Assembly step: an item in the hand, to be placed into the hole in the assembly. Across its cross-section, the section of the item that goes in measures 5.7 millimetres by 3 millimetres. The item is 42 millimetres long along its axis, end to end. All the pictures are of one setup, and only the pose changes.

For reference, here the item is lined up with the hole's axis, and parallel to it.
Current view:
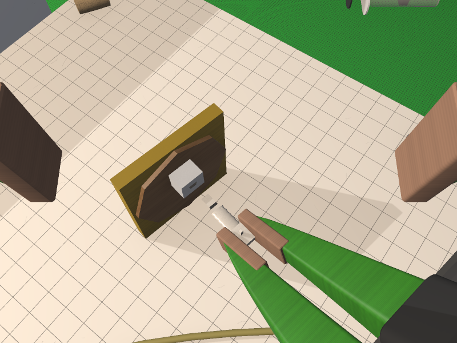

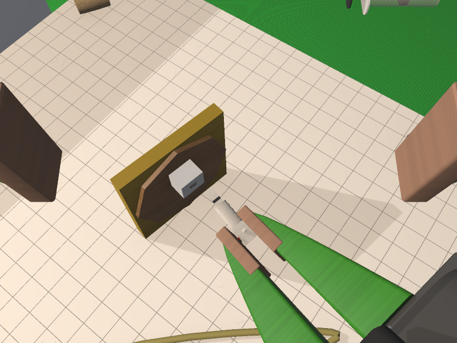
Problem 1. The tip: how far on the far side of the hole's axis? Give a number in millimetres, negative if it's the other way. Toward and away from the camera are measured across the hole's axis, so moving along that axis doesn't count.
-4.7
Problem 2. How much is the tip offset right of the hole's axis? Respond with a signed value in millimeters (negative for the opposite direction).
4.5
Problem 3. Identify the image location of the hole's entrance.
(193, 185)
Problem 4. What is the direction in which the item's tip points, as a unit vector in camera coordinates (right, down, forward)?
[-0.65, -0.74, 0.17]

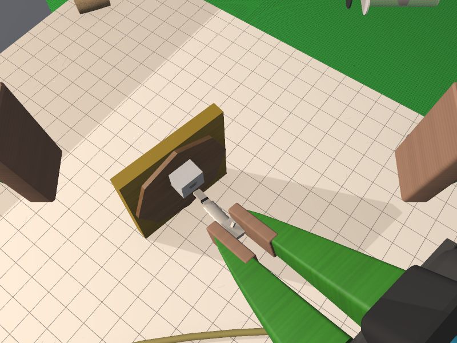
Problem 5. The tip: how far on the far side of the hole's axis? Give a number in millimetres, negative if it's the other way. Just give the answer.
0.6
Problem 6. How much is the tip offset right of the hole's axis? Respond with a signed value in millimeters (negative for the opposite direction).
-1.7
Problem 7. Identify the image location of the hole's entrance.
(193, 185)
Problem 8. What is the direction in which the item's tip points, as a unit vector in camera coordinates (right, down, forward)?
[-0.67, -0.65, 0.36]

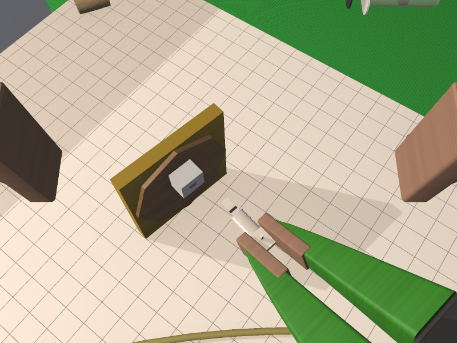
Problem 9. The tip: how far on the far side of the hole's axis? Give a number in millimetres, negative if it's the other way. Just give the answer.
-0.3
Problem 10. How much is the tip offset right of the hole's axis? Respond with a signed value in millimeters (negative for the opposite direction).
7.3
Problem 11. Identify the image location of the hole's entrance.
(193, 185)
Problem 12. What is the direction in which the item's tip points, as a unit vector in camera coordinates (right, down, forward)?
[-0.66, -0.66, 0.36]

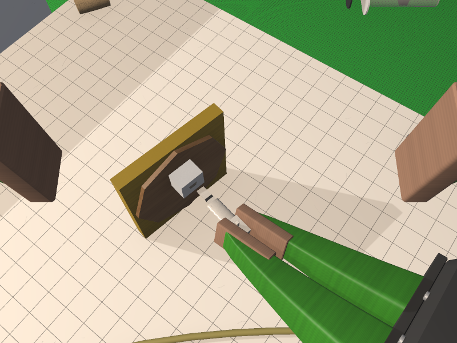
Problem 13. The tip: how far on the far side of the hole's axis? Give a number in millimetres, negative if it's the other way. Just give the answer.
-4.3
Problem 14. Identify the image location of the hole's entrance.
(193, 185)
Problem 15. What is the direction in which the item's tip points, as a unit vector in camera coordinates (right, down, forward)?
[-0.67, -0.65, 0.36]

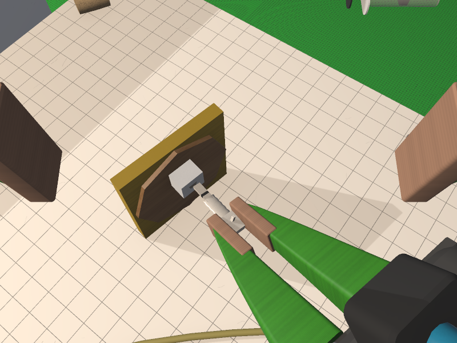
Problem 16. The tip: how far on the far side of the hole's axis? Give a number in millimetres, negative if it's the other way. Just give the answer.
-0.5
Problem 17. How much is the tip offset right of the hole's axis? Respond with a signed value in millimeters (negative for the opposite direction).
1.1
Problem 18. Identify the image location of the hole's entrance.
(193, 185)
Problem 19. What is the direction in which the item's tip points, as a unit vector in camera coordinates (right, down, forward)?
[-0.67, -0.65, 0.36]

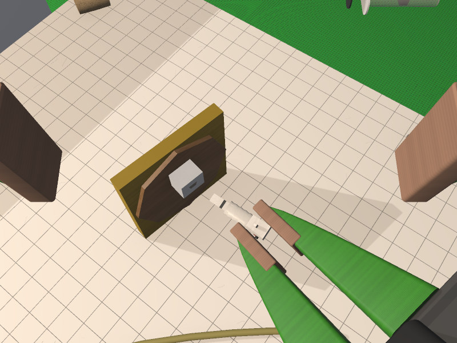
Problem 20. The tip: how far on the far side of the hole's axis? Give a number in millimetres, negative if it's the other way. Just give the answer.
-2.1
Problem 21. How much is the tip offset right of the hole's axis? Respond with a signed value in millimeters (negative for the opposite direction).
3.4
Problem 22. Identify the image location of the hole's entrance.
(193, 185)
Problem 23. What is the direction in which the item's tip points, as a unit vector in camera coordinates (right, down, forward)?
[-0.80, -0.50, 0.32]

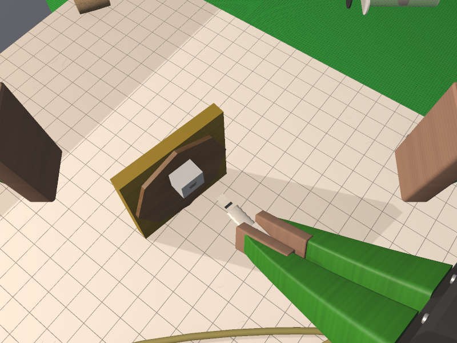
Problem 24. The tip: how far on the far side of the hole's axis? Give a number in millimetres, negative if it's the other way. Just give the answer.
2.2
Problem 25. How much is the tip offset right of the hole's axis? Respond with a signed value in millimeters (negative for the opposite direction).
7.0
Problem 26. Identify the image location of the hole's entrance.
(193, 185)
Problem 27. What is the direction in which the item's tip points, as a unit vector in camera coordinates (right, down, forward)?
[-0.67, -0.65, 0.36]
